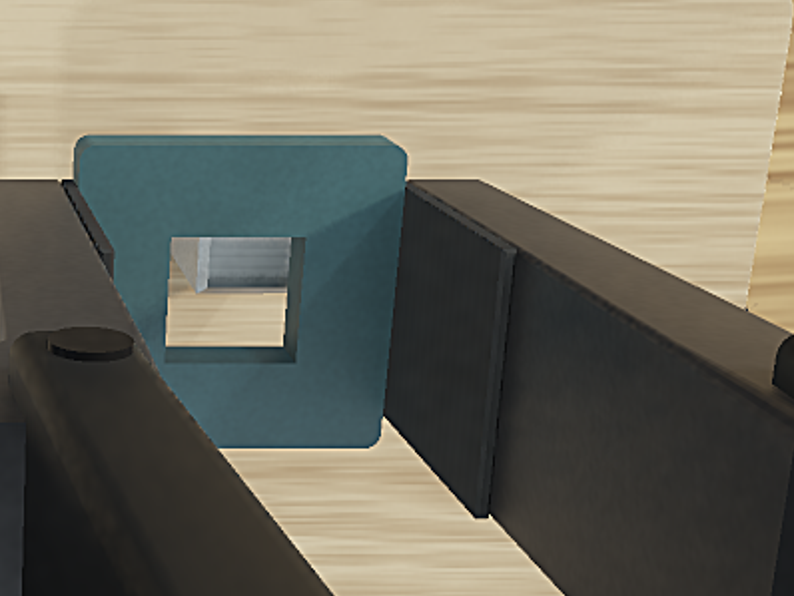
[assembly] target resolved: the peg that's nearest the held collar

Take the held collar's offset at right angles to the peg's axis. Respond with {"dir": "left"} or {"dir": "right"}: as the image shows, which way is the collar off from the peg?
{"dir": "left"}
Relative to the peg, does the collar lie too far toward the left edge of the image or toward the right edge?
It lies too far toward the left edge.
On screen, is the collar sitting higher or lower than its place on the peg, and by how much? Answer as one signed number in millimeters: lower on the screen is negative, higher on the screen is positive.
-2.1 mm
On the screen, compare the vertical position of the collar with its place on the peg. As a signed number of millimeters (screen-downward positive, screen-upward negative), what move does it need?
-2.1 mm
